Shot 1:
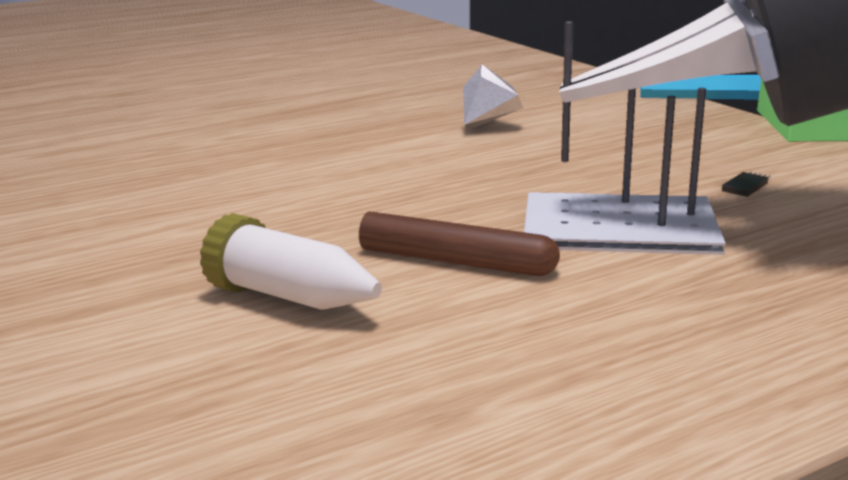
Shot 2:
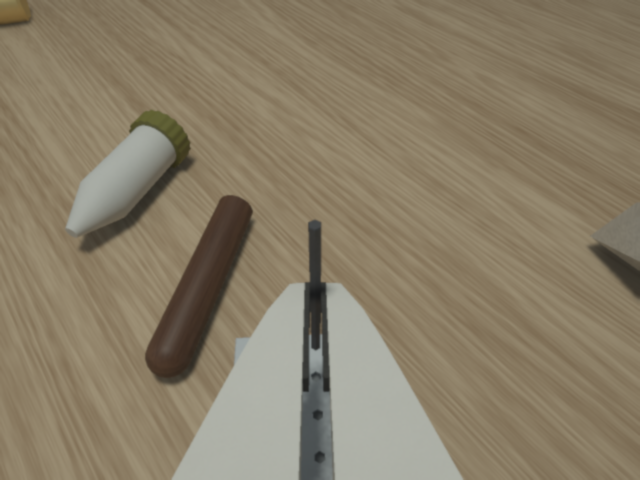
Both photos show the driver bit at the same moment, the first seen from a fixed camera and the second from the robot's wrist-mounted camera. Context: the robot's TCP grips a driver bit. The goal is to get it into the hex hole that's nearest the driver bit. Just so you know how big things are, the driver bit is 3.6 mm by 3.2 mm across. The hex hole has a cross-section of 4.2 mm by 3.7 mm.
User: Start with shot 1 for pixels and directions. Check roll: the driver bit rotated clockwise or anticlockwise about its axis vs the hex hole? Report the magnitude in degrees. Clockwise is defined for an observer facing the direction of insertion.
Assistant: clockwise, 2.2 deg
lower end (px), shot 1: [564, 161]
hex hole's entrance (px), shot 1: [564, 211]
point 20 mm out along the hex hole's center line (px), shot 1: [566, 170]
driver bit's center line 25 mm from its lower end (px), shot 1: [566, 108]
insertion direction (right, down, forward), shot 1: [0.03, 0.92, 0.40]
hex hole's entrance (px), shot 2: [316, 376]
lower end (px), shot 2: [315, 346]
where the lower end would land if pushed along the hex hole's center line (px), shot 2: [316, 374]
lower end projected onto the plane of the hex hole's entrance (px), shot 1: [563, 211]
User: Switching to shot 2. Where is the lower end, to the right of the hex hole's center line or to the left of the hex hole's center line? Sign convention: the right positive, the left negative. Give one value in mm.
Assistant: 0
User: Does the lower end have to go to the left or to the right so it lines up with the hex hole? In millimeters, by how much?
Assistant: 0 mm
